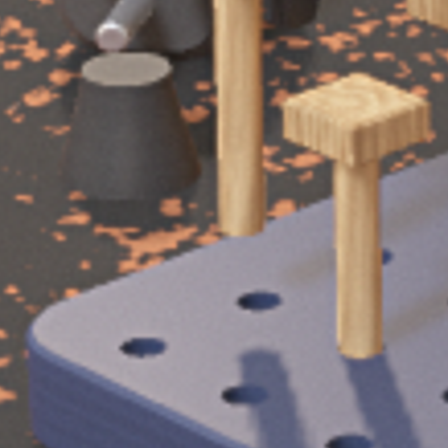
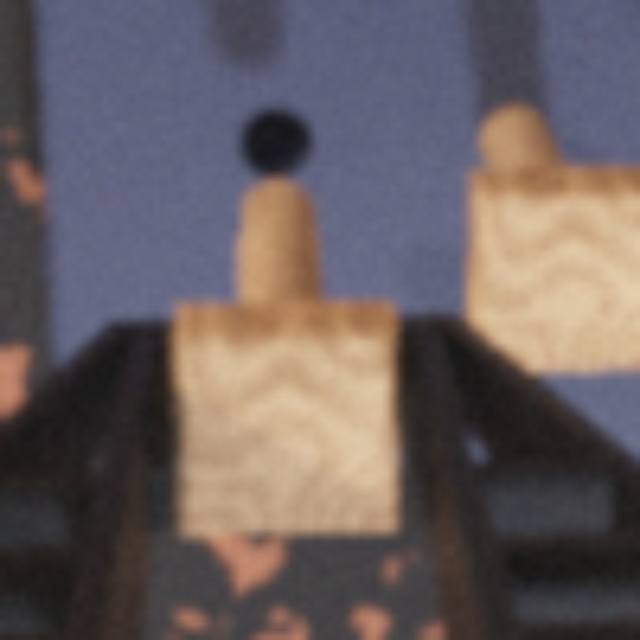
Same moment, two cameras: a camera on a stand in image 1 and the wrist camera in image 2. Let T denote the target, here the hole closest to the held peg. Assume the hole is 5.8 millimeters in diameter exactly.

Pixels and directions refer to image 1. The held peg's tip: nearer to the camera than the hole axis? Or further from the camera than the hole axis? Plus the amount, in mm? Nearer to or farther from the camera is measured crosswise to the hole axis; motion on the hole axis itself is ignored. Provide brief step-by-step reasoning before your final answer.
Image 1: tip at x=243, y=227, hole at x=259, y=301
Image 2: tip at x=279, y=216, hole at x=276, y=144
Let g be the gap along the axis, d the offset away from image 1's camera, and s the offset to the right in image 1
s ≈ -1.8 mm
In image 1 it looks 9.3 mm out along the axis: 0.9 g + 0.43 d = 9.3
In image 2 it looks 5.3 mm out along the axis: 0.27 g - 0.64 d - 0.72 s = 5.3
Solving: g = 11.1 mm, d = -1.6 mm
Final answer: Nearer, 1.6 mm
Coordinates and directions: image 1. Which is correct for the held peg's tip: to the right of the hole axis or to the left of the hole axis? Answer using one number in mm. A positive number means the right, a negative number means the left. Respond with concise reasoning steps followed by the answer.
Tip at x=243, y=227, hole at x=259, y=301
Gap along the axis ≈ 11.1 mm
Pushed straight in, it lands at x=245, y=307
Its miss has a component of 14.1 px to the left
Scale that way ≈ 8.0 px/mm
Offset = 14.1 / 8.0 = 1.8 mm
Final answer: -1.8
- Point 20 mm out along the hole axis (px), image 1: x=255, y=157
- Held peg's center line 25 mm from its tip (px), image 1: x=238, y=44
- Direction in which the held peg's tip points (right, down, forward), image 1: [-0.03, 0.91, 0.41]
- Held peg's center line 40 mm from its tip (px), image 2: x=287, y=420
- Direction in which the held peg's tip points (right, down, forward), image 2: [-0.03, -0.37, 0.93]
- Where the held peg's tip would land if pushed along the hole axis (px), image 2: x=277, y=173
